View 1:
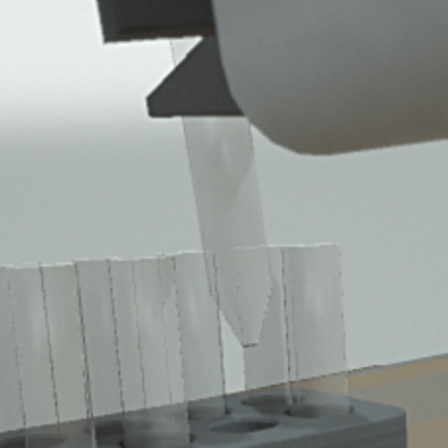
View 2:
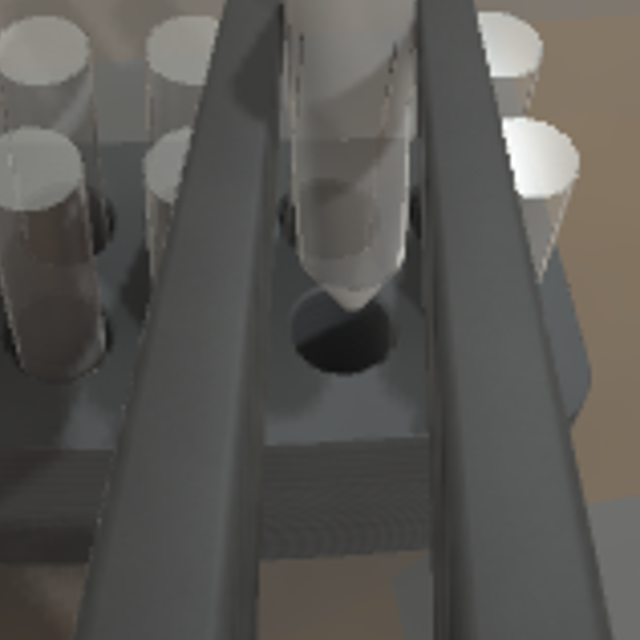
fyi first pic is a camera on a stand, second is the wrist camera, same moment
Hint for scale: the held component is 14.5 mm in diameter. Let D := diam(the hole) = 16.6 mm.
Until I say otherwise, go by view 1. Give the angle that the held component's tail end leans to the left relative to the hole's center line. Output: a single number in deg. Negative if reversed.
5
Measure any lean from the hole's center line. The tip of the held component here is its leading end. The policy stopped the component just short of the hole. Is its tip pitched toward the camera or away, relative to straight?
Its tip is pitched away from the camera.
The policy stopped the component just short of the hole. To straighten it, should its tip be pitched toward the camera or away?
Its tip should be pitched toward the camera.
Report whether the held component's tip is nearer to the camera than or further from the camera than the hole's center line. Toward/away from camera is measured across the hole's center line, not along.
Nearer
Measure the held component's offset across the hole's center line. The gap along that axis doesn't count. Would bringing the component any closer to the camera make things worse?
Yes
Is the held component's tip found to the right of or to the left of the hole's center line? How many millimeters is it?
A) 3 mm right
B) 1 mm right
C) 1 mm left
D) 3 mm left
A
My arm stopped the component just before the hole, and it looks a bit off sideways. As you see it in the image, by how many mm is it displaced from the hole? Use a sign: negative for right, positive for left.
-3 mm
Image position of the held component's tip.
(250, 345)
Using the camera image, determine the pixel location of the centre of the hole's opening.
(242, 425)
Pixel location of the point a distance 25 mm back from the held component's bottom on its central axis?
(233, 235)
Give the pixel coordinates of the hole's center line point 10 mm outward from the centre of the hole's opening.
(239, 384)
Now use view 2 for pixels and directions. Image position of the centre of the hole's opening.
(342, 328)
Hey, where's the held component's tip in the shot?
(351, 300)
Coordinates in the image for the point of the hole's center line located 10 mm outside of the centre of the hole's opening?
(347, 293)
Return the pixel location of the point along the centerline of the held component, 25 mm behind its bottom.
(350, 192)
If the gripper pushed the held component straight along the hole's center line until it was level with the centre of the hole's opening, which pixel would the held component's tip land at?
(341, 370)
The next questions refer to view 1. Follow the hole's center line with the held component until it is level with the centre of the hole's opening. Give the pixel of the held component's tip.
(255, 430)
